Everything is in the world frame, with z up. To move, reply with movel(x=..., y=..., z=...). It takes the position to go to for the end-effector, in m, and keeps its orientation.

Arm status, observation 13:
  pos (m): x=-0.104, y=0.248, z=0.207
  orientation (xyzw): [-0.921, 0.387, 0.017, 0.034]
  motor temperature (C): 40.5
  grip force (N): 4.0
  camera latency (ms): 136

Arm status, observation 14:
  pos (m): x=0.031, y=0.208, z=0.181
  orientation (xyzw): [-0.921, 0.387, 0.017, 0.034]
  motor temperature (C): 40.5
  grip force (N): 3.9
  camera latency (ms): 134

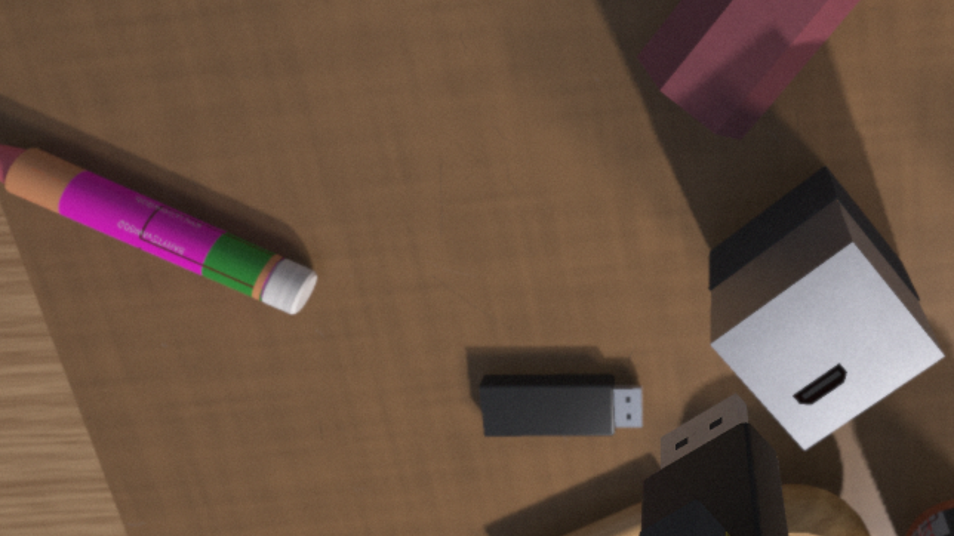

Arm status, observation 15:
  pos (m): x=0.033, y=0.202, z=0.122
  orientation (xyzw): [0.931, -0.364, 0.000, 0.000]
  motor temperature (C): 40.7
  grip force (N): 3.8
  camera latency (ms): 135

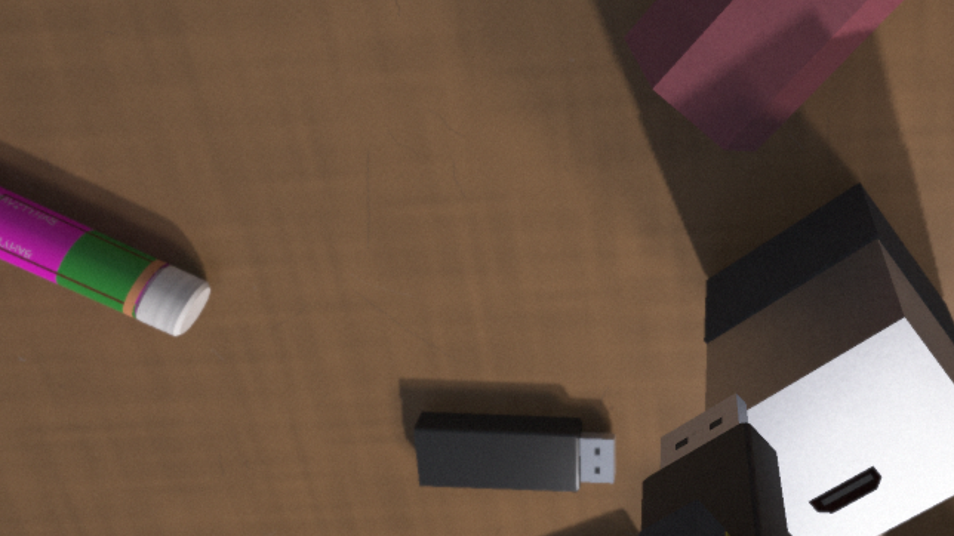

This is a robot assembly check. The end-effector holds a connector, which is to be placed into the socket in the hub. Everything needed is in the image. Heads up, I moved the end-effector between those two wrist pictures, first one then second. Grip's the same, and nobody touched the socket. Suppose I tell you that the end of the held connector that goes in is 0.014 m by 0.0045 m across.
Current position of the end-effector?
x=0.033, y=0.202, z=0.122

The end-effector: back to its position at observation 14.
movel(x=0.031, y=0.208, z=0.181)

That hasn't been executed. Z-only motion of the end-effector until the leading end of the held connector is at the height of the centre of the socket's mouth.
movel(x=0.033, y=0.202, z=0.096)

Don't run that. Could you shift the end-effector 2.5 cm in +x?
movel(x=0.058, y=0.202, z=0.122)
